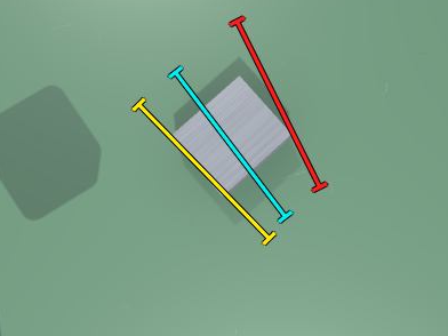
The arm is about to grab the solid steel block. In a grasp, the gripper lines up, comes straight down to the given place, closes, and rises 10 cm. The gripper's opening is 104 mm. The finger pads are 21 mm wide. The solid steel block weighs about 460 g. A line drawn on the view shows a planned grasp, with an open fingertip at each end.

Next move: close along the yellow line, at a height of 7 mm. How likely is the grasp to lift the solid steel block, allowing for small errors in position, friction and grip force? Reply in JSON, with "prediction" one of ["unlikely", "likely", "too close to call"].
{"prediction": "likely"}
